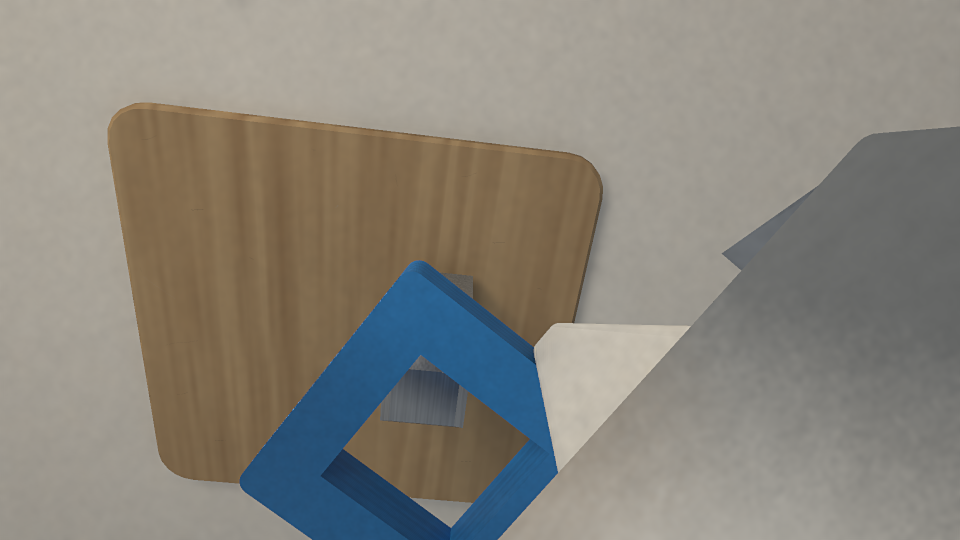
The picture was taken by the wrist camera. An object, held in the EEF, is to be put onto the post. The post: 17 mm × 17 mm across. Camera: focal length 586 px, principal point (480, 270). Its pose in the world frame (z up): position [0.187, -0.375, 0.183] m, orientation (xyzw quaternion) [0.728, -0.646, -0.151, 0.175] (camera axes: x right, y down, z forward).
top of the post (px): (424, 397)
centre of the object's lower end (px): (439, 434)
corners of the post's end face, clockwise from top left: (392, 367), (460, 374), (453, 426), (389, 420)
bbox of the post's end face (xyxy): [389, 367, 460, 426]
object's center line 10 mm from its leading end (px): (434, 464)
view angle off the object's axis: 26°
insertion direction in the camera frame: [-0.01, -0.45, 0.89]
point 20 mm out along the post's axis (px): (414, 476)
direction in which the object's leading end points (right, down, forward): [0.00, -0.18, 0.98]
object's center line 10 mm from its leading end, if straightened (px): (435, 480)
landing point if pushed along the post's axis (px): (443, 378)
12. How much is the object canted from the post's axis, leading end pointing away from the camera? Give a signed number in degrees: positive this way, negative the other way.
16
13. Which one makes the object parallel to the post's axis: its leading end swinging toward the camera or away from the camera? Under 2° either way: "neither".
toward
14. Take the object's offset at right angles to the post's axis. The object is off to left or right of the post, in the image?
Right
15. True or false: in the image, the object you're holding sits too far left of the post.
False
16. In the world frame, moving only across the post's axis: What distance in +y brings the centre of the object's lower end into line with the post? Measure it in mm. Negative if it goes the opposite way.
3.4
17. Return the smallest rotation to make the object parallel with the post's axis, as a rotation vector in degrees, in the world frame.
[2, -16, 0]
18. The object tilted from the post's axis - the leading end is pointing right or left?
right
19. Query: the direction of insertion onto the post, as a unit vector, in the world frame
[0.00, 0.00, -1.00]
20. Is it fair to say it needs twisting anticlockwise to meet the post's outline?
Yes
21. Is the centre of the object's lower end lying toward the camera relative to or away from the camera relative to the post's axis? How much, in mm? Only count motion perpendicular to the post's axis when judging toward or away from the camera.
5.0 mm toward
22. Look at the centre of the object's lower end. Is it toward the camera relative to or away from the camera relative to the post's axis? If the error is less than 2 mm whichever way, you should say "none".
toward
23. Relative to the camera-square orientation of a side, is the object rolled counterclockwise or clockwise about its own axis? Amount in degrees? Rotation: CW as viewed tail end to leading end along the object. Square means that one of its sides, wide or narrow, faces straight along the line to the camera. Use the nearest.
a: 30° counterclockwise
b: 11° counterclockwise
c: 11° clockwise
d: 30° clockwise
d
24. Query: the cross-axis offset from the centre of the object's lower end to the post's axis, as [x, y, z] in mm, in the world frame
[-5.0, 3.4, 0.0]
